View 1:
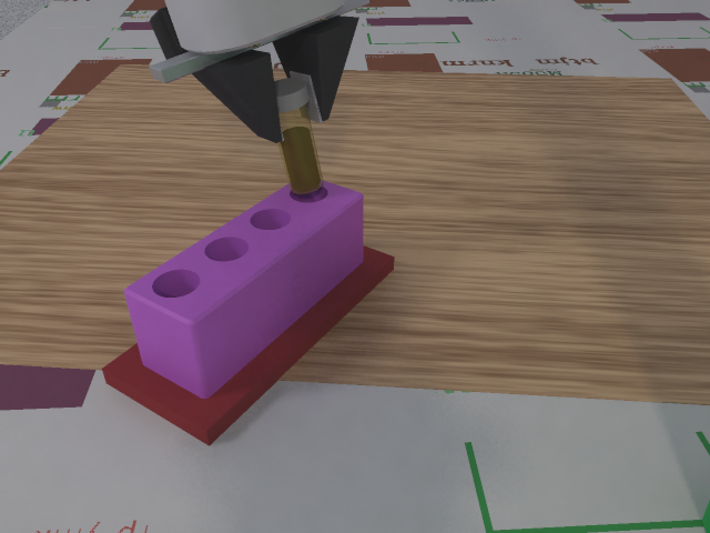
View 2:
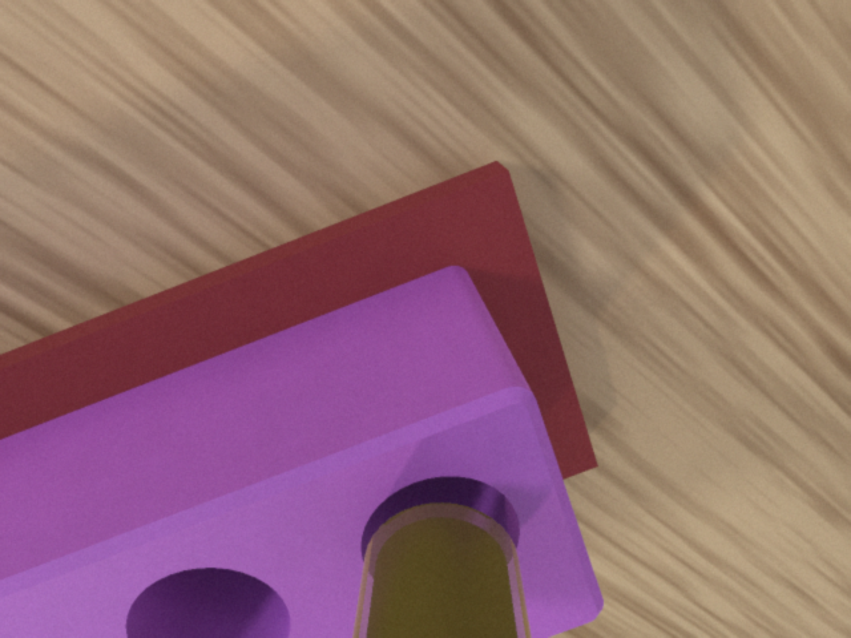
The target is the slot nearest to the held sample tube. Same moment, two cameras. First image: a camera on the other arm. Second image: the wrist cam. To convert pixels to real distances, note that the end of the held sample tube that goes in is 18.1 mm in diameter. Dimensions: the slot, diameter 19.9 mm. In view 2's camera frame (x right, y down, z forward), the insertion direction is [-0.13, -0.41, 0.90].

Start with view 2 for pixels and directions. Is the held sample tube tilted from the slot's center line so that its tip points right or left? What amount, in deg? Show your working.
Tip at [441, 561]
10 mm back along its center line: [441, 628]
If it were straight, that would be at [455, 632]
The difference has a component of 12.8 px left
At about 9.62 px/mm, that's 12.8 / 9.62 = 1.3 mm
Its rear end leans asin(1.3 / 10) = 7° that way, so its tip points right
Final answer: right, 7°
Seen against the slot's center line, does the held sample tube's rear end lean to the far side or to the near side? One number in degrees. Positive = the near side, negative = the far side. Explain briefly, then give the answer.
Tip at [441, 561]
10 mm back along its center line: [441, 628]
If it were straight, that would be at [455, 632]
The difference has a component of 6.2 px to the near side
At about 6.78 px/mm, that's 6.2 / 6.78 = 0.9 mm
Its rear end leans asin(0.9 / 10) = 5° that way, so its tip points to the far side
Final answer: 5
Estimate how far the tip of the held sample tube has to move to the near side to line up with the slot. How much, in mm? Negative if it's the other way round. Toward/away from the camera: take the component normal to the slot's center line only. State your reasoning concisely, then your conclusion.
View 2: tip at [441, 561], slot at [441, 541]
View 1: tip at [306, 186], slot at [308, 193]
Let g be the gap along the axis, d the offset away from view 2's camera, and s the offset to the right in view 2
s ≈ -0.5 mm
In view 2 it looks 2.2 mm out along the axis: 0.69 g + 0.72 d = 2.2
In view 1 it looks 3.6 mm out along the axis: 0.87 g - 0.36 d + 0.32 s = 3.6
Solving: g = 4.0 mm, d = -0.8 mm
Final answer: -0.8
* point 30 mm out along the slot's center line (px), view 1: [306, 139]
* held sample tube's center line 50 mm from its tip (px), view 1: [285, 95]
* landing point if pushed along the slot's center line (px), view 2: [436, 537]
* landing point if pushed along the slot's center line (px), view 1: [307, 192]
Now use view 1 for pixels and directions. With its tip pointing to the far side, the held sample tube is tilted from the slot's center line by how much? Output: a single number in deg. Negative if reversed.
1
